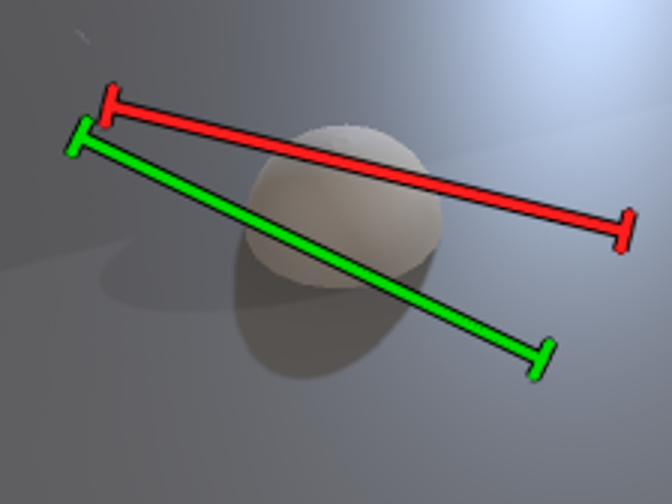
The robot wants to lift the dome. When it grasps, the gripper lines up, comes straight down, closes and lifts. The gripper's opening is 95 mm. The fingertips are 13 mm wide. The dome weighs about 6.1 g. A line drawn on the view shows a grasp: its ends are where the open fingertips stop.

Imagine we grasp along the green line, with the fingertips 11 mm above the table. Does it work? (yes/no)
no
